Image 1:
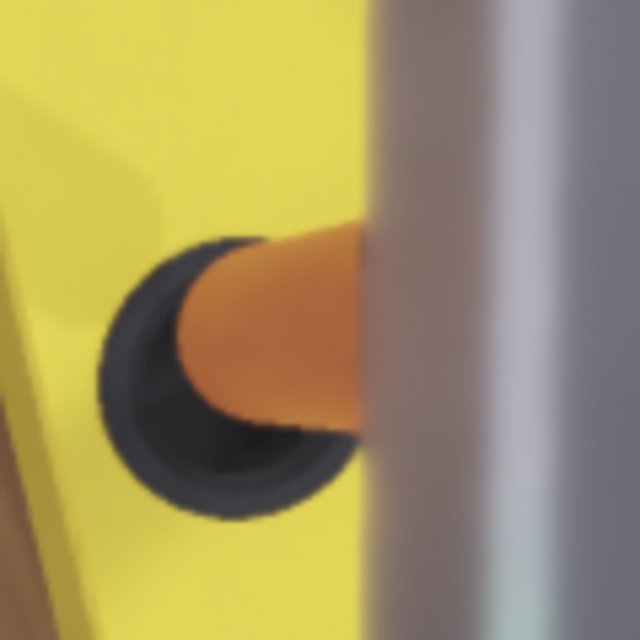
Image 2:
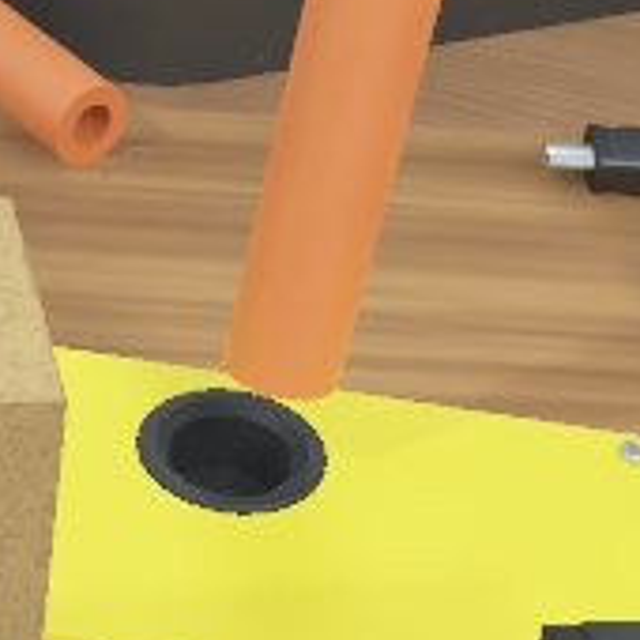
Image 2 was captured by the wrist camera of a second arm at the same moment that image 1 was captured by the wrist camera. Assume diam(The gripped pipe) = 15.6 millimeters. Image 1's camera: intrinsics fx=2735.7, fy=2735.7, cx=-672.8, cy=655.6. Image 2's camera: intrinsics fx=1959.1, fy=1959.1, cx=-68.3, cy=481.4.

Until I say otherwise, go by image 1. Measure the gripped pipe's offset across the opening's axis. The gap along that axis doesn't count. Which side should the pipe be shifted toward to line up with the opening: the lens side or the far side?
the far side

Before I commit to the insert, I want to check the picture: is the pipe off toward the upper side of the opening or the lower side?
It's off toward the upper side in the picture.

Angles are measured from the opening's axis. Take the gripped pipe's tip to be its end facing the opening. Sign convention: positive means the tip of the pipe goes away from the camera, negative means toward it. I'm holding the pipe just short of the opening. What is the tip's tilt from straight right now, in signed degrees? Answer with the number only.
9
